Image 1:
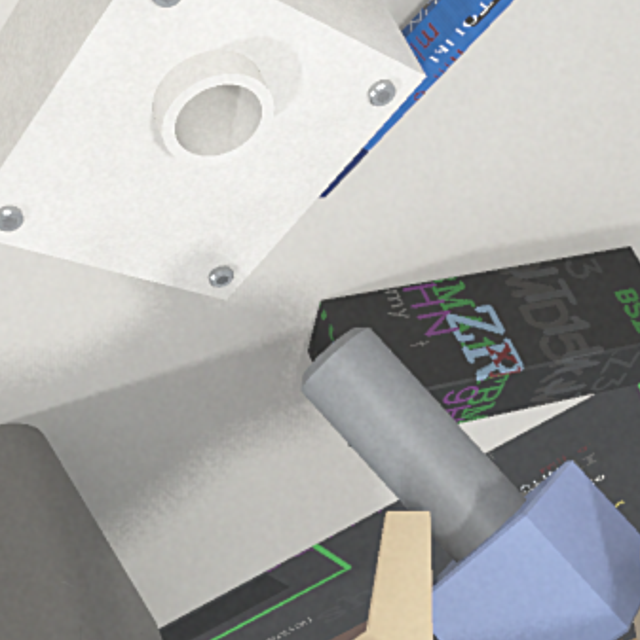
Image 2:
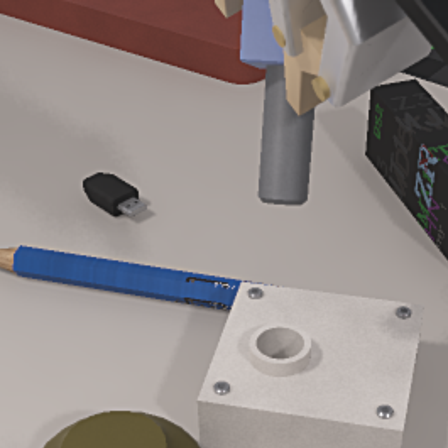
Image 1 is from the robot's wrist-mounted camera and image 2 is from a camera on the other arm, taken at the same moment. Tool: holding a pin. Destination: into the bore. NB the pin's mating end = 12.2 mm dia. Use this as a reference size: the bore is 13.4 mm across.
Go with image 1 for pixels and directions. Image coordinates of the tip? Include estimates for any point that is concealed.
(329, 353)

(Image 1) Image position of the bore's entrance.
(218, 121)

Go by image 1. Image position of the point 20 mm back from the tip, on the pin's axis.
(432, 466)

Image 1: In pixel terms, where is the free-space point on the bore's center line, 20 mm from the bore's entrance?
(263, 220)

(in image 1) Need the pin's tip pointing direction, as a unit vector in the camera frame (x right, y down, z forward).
[-0.67, -0.74, 0.05]

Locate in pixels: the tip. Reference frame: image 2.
(282, 203)

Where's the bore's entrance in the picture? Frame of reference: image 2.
(280, 342)

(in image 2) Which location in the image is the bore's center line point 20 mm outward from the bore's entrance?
(281, 284)

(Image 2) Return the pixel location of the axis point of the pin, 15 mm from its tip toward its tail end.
(286, 139)

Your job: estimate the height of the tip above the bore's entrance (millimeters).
43.7

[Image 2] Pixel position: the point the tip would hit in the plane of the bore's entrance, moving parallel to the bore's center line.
(280, 340)

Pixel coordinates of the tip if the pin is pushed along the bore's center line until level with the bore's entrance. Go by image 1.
(226, 122)

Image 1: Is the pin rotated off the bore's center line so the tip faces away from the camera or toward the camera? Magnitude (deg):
24° toward

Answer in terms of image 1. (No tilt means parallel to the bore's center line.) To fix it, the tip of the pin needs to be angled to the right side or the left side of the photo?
It needs to be angled to the right side.

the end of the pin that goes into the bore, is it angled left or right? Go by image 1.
left

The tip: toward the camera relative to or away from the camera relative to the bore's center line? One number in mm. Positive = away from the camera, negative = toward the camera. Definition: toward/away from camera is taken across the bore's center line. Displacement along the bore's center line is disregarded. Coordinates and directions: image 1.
0.9

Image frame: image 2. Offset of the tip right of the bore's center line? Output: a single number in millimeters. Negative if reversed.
0.0
